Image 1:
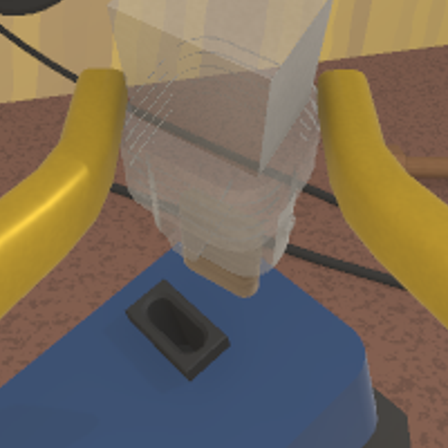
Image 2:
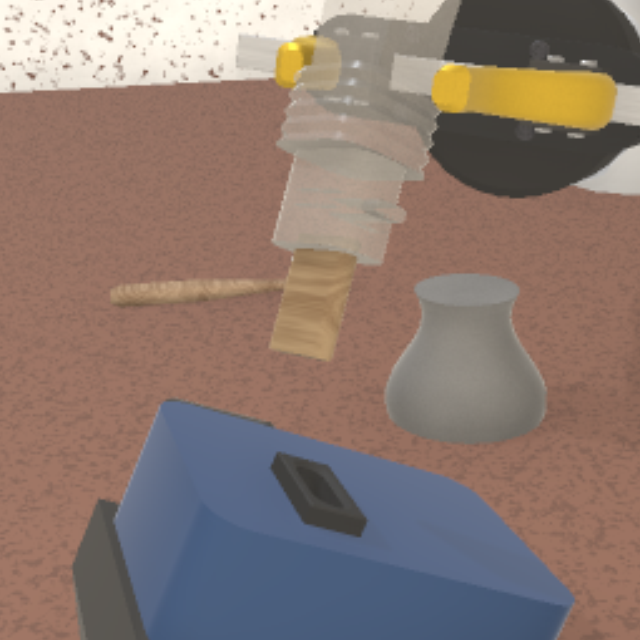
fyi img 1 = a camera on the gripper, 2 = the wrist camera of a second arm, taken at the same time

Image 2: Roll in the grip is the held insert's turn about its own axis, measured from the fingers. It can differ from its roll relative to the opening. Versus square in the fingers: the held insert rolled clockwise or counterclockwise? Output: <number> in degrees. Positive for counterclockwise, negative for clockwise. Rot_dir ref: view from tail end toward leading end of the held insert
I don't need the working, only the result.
-30.2
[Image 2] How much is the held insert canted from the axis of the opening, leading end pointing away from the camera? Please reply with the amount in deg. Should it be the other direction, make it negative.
-15.4
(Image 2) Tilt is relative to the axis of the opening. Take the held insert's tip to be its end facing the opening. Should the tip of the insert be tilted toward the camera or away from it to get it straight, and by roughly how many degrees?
Away from the camera, 15.4°
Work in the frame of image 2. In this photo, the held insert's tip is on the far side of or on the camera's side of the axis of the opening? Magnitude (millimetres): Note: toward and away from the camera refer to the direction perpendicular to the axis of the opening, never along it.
Far side, 7.3 mm
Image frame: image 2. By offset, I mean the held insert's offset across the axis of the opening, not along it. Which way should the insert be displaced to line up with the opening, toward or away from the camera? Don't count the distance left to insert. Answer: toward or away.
toward
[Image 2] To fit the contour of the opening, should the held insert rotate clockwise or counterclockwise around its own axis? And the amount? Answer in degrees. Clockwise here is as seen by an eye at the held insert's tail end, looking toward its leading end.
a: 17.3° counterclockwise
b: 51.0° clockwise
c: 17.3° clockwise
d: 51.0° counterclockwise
c
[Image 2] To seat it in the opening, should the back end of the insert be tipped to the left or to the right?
right
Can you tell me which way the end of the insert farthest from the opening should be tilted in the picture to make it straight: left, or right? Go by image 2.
Right
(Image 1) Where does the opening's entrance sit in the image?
[173, 322]
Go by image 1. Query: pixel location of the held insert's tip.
[220, 272]
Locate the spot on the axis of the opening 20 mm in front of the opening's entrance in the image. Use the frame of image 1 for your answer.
[148, 268]
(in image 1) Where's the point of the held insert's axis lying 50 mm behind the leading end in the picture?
[221, 130]
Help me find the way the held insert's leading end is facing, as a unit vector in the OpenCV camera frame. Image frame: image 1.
[0.01, 0.59, 0.81]
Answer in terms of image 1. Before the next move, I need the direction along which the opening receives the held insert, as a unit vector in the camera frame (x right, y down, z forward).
[0.23, 0.73, 0.65]
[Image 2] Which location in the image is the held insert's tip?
[299, 355]
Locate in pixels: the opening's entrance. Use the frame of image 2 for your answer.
[321, 483]
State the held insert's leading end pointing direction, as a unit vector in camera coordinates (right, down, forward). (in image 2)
[-0.25, 0.96, -0.10]
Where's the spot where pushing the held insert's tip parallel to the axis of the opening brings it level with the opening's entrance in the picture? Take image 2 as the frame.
[261, 445]
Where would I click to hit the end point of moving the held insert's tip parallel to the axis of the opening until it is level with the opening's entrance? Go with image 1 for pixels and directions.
[240, 327]
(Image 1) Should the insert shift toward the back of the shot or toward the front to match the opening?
Toward the back
